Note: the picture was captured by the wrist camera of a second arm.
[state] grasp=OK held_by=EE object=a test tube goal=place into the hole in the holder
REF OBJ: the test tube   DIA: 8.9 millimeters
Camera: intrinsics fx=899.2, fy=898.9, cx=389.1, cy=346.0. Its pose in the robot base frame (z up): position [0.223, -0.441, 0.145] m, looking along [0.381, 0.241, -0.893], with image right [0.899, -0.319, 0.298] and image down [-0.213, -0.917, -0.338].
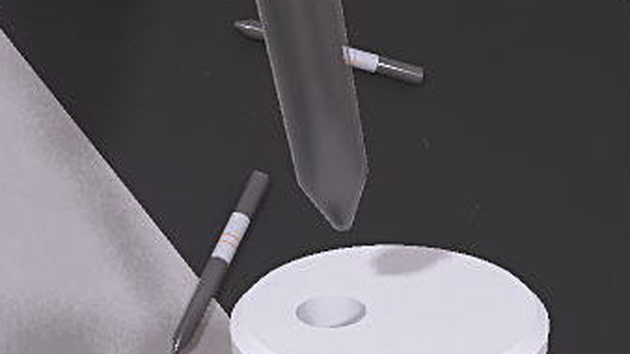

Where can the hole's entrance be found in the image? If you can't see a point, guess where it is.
(331, 311)
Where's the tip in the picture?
(342, 225)
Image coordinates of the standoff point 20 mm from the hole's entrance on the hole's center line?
(325, 164)
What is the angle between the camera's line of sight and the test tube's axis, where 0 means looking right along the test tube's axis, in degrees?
53 degrees
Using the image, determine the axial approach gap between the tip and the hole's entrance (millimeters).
10.6 mm
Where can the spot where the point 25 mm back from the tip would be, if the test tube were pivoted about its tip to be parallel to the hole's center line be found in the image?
(337, 24)
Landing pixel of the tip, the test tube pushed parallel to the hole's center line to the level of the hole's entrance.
(344, 298)
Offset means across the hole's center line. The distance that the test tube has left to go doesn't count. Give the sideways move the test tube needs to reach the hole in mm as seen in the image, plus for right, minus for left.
-1.9 mm
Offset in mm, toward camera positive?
-3.6 mm
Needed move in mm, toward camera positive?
3.6 mm
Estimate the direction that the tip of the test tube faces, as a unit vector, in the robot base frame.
[0.23, -0.50, -0.83]
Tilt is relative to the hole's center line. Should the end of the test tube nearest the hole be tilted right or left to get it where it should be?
left
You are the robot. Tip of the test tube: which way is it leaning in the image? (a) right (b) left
a
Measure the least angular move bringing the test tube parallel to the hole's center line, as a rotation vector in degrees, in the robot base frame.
[-12, 10, -9]
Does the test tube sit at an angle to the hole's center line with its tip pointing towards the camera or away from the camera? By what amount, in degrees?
Away, 16 degrees
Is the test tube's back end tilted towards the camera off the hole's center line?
Yes
